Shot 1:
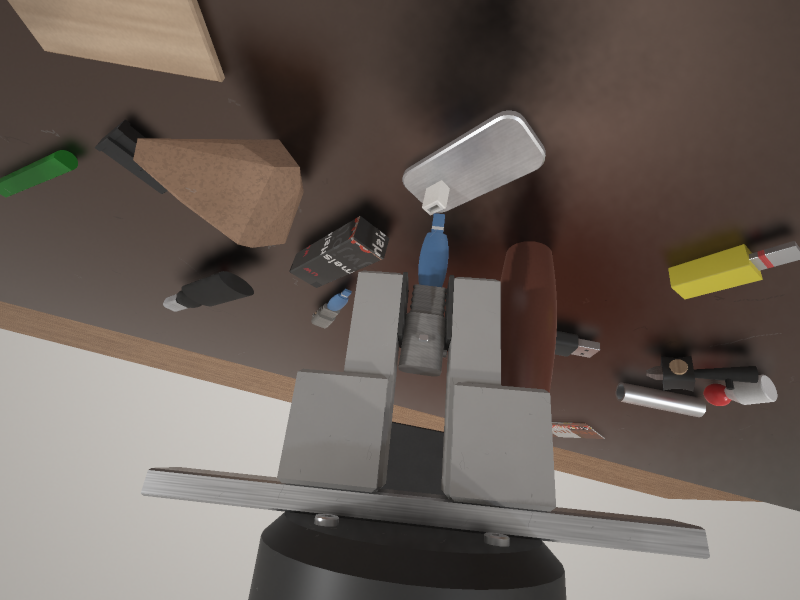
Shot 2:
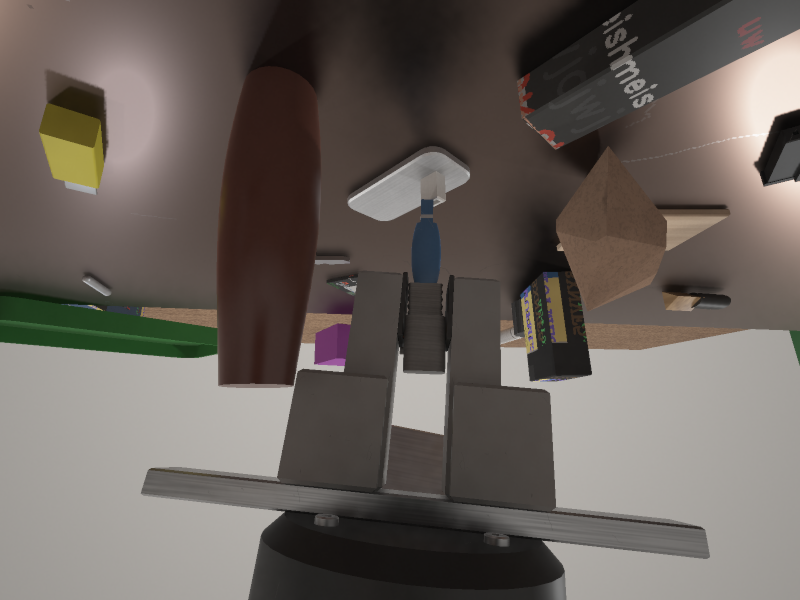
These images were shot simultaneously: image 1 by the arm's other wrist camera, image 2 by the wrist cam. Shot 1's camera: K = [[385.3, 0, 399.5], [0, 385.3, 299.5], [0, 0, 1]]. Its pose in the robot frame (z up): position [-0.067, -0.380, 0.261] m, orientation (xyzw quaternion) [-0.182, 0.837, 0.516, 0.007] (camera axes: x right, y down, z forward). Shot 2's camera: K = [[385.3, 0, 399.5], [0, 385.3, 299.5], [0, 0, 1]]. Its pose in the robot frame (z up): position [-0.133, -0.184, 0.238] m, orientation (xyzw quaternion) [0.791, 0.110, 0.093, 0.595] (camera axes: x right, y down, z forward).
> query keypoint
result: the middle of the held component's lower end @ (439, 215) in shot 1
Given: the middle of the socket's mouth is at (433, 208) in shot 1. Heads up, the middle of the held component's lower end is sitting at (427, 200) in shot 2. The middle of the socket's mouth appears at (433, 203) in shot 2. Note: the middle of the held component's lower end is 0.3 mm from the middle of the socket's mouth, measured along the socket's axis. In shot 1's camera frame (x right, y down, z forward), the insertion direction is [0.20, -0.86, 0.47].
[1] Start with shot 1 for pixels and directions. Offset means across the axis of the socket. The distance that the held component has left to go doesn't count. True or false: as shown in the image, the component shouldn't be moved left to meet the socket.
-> False

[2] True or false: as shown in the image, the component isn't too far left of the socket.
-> True

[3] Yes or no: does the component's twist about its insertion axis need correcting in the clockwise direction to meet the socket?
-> No

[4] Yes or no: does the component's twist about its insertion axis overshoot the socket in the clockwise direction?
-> Yes

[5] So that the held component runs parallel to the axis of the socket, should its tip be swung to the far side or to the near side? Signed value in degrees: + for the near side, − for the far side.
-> -1

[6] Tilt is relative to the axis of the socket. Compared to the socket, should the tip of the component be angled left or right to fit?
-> Right.

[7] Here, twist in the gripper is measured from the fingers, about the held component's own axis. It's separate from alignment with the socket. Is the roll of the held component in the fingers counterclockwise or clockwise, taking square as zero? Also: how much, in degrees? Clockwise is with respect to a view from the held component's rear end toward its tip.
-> Hard to tell from this view: somewhere between 14 deg clockwise and 16 deg counterclockwise. A closer look or another angle would help.

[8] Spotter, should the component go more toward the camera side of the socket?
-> Yes

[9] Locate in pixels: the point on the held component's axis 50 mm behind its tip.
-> (421, 358)

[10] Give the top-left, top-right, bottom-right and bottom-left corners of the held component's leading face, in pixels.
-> (433, 213), (445, 214), (444, 217), (433, 215)

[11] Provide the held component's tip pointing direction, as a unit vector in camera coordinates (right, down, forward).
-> [0.15, -0.88, 0.45]

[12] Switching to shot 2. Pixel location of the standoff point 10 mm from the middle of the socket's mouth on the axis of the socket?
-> (434, 231)

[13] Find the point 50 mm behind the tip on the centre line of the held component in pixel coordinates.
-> (424, 359)

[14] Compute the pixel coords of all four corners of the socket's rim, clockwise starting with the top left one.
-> (426, 204), (436, 199), (440, 201), (430, 206)

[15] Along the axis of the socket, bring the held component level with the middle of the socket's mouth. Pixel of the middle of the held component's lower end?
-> (427, 199)

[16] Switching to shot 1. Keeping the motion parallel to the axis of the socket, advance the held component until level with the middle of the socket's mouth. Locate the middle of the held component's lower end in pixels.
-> (439, 214)

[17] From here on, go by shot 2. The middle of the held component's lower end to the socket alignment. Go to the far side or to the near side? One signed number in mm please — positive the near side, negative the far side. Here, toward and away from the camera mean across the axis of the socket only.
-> -2.4
